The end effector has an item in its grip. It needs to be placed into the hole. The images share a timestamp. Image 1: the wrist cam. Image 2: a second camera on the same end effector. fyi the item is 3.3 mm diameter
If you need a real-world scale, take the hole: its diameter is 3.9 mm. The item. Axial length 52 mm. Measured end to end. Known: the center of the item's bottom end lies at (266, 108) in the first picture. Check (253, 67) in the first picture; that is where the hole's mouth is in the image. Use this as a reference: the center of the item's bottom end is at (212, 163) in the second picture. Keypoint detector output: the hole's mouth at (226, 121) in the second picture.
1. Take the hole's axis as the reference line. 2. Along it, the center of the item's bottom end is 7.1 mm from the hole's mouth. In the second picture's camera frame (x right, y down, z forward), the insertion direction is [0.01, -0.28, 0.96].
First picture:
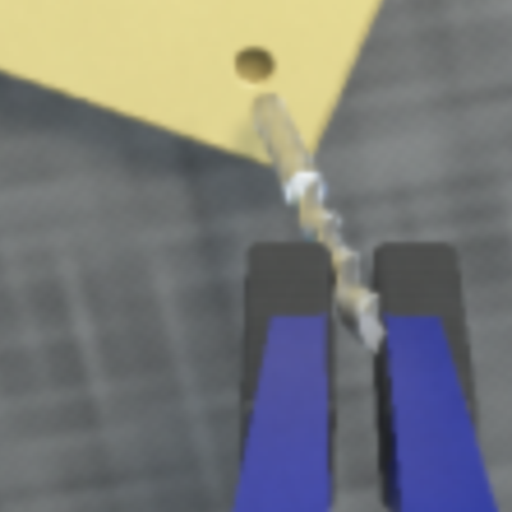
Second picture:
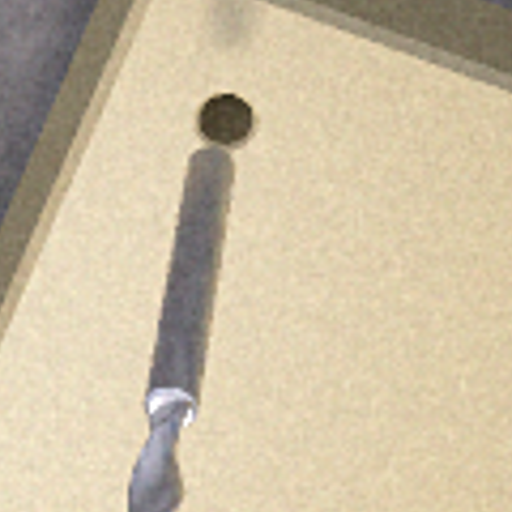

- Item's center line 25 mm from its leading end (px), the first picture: (309, 199)
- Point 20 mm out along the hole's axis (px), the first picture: (248, 181)
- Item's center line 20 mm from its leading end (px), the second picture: (176, 372)
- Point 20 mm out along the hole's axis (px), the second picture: (246, 260)
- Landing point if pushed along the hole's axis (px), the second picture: (206, 117)
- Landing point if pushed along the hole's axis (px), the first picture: (267, 70)
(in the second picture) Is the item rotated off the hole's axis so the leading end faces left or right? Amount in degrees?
Right, 11 degrees
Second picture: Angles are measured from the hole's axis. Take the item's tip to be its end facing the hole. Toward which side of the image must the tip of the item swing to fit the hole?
Left
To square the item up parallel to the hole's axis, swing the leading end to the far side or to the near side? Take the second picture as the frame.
Far side
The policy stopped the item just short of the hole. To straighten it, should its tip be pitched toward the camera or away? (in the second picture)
Its tip should be pitched away from the camera.
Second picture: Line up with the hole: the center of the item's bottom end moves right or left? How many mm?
Right, 1.3 mm
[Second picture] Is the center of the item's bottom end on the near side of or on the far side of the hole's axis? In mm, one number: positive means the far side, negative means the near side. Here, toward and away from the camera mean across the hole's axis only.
-0.5
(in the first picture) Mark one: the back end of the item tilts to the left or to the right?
right
